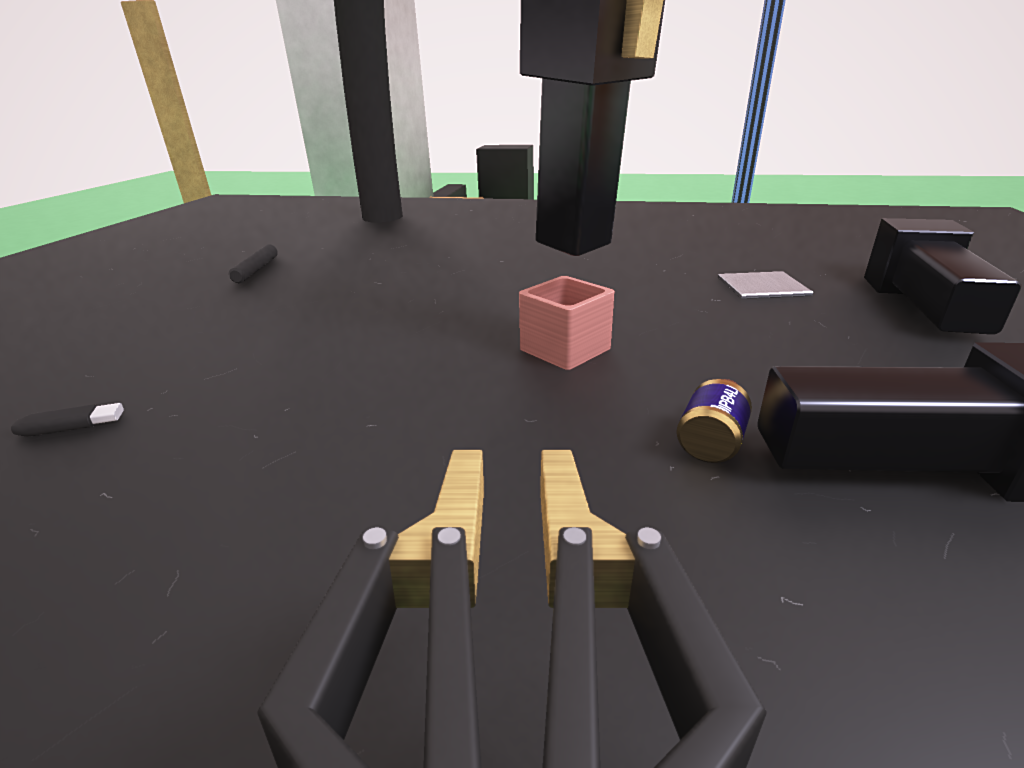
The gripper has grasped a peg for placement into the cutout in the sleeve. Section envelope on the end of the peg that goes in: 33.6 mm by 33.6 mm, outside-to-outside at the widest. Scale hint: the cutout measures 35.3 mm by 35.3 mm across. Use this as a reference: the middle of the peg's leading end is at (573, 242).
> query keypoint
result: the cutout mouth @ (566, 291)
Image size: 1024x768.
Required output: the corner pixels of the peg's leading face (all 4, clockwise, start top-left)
(534, 241), (570, 228), (611, 243), (575, 257)

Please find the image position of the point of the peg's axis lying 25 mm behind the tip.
(576, 198)

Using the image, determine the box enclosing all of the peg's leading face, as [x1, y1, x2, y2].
[534, 228, 611, 257]

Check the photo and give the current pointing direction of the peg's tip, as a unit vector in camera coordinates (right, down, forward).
[-0.01, 0.82, 0.58]

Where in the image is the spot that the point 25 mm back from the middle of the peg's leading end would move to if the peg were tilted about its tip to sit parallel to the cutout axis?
(574, 197)

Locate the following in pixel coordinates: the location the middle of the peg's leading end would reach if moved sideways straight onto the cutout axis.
(567, 245)

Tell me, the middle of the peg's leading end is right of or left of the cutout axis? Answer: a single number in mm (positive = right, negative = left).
3

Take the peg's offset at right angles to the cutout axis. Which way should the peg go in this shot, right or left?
It should go left.

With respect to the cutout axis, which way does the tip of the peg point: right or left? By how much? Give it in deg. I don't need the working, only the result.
3° left

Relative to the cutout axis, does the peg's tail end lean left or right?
Right

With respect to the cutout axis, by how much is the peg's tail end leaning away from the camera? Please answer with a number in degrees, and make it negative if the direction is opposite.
-5

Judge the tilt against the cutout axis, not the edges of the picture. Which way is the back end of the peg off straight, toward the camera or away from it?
Toward the camera, by 5°.

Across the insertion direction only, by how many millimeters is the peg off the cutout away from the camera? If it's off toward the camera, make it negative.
+6 mm

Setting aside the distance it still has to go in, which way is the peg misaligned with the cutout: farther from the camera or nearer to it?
Farther
